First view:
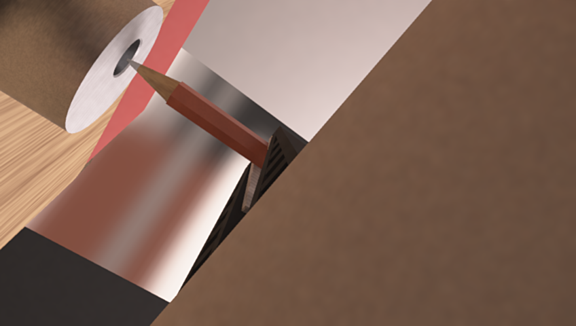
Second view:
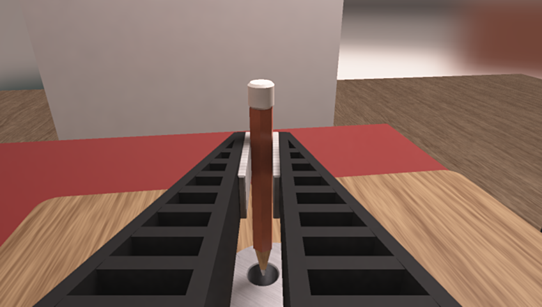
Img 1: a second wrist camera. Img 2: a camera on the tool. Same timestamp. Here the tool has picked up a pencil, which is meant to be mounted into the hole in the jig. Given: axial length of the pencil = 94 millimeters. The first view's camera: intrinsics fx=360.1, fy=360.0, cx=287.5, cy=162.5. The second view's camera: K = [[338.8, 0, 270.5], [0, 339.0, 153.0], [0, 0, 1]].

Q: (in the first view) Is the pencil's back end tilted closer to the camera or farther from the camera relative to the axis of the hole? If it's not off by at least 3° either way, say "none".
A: none

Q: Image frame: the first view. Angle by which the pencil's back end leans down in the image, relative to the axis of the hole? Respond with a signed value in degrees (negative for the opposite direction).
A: 0

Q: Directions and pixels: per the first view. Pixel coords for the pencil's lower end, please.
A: (127, 59)

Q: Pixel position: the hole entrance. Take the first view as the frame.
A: (128, 58)

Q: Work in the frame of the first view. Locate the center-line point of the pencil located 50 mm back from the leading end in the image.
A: (249, 144)

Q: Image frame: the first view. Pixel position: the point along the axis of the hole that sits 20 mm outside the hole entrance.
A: (179, 94)

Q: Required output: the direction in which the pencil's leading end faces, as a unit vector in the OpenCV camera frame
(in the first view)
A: [-0.79, -0.56, -0.26]

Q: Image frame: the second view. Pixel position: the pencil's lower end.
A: (263, 274)

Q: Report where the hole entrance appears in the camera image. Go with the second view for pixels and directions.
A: (263, 273)

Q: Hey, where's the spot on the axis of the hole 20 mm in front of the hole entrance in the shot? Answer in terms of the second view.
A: (262, 240)

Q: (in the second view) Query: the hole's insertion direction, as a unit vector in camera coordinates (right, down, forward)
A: [0.00, 0.91, 0.42]

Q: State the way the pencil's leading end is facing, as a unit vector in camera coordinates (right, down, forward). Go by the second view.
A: [0.00, 0.91, 0.42]

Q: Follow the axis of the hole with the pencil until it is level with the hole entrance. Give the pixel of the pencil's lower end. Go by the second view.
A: (263, 275)

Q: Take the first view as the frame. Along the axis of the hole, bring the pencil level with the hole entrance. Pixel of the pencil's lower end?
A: (126, 59)
